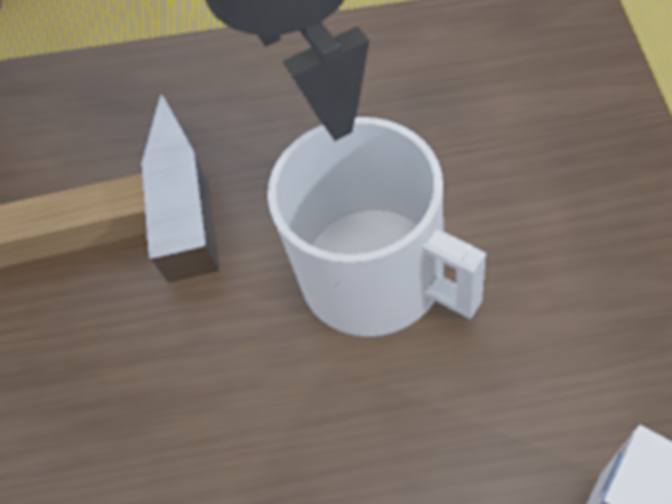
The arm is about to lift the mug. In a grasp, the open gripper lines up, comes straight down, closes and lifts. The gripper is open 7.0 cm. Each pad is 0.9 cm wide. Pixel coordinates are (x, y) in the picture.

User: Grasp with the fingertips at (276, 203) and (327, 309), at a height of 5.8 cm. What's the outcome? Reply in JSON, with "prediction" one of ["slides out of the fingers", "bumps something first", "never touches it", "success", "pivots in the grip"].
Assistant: {"prediction": "bumps something first"}
